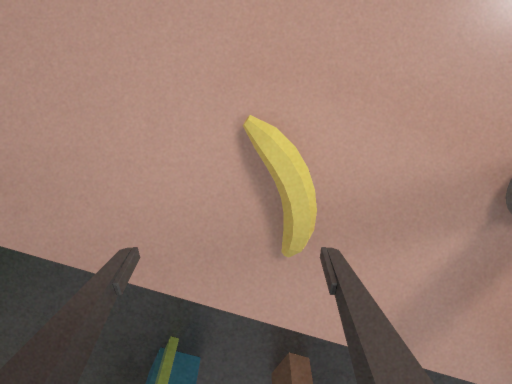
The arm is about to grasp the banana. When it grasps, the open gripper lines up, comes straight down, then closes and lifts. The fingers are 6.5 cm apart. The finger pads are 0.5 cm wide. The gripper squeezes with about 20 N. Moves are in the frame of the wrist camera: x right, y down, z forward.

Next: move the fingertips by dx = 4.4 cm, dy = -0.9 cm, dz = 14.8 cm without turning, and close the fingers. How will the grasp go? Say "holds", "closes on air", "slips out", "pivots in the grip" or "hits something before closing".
holds

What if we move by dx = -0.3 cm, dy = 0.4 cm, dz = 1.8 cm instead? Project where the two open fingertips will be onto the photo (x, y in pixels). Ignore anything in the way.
(150, 252) and (303, 252)

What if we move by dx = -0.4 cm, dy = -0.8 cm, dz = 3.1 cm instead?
(156, 220) and (295, 220)

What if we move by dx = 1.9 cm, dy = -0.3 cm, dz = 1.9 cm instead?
(202, 236) and (354, 235)

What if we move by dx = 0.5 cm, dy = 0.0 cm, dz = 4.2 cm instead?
(183, 234) and (311, 234)
